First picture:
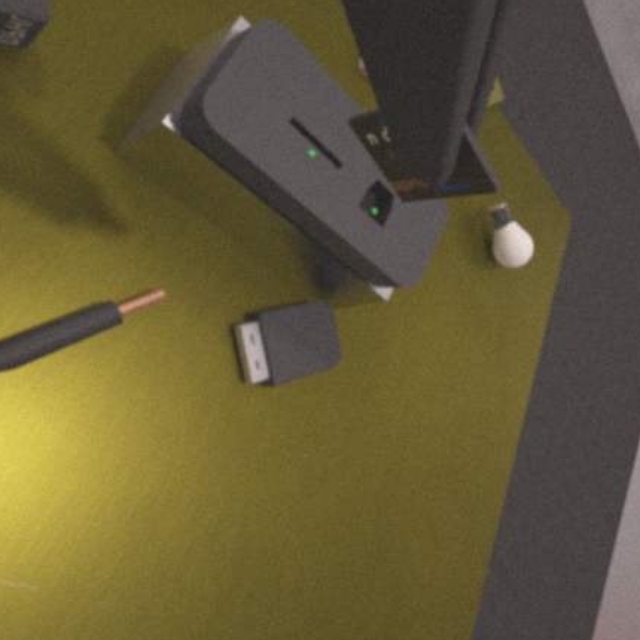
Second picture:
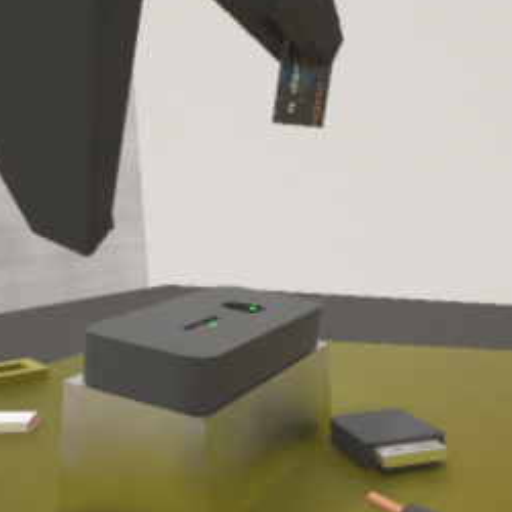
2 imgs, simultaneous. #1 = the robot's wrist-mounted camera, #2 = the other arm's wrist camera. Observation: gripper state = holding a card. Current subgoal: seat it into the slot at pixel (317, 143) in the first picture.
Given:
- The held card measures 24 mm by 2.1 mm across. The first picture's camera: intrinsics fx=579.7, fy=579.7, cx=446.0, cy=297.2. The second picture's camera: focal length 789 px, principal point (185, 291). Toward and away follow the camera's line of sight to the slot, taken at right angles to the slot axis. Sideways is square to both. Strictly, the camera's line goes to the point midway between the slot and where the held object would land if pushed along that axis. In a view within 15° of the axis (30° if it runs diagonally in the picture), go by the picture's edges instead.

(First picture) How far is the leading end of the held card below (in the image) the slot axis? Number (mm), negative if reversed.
+8.9
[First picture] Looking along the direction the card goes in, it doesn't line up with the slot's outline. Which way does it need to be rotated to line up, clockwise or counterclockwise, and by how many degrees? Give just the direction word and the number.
counterclockwise 12
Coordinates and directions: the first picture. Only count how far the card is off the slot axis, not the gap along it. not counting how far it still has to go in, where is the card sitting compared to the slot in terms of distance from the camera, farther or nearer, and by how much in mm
nearer, 32.6 mm
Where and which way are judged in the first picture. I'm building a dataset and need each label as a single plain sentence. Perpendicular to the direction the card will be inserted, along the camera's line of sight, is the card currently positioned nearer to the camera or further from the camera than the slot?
It is positioned nearer to the camera.
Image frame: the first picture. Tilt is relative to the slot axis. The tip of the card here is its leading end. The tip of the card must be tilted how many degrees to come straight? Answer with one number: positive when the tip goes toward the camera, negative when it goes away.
+2°
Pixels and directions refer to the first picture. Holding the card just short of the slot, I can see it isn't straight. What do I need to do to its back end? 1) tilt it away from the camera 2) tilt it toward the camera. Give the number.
1
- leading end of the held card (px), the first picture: (377, 161)
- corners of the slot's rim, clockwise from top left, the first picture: (292, 115), (343, 163), (339, 170), (288, 122)
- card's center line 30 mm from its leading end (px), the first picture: (467, 144)
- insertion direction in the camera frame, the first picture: [-0.72, -0.02, 0.69]
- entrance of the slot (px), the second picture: (201, 322)
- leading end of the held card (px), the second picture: (298, 125)
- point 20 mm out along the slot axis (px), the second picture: (207, 264)
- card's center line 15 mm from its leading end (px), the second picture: (306, 72)
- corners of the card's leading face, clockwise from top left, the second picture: (271, 123), (317, 127), (323, 128), (277, 124)
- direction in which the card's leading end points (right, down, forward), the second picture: [-0.12, 0.96, 0.24]
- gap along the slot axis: 67.4 mm
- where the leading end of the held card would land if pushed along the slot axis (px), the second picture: (273, 349)
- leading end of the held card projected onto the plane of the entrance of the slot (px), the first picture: (244, 190)
